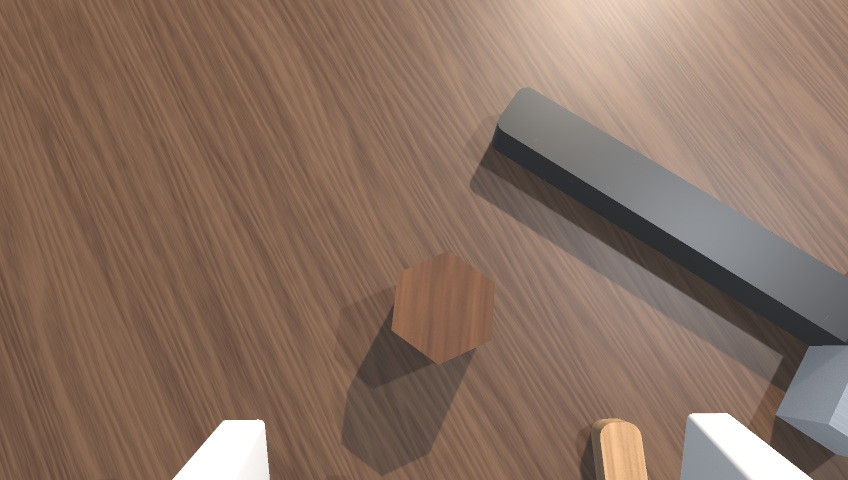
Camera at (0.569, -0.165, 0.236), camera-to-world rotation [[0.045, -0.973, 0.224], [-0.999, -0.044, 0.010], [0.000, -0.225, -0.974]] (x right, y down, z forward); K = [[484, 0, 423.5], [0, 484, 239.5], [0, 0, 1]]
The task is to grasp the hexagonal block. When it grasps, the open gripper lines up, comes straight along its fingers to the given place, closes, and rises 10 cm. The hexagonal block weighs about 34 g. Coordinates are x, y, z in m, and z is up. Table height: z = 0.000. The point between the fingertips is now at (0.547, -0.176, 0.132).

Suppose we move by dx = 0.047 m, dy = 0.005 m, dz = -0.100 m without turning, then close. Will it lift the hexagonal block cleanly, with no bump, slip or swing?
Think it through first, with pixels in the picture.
Open fingertips: (343, 294) and (538, 291)
Their height above the table: 0.032 m
Way in: clear.
The fingers overlap it by 0.018 m from their tips.
Width at the pads: 0.040 m
Once gripped, the pads press on it head-on.
Weight: about 34 g
Center of mass: (441, 310)
The pads can hold that.
Answer: Yes
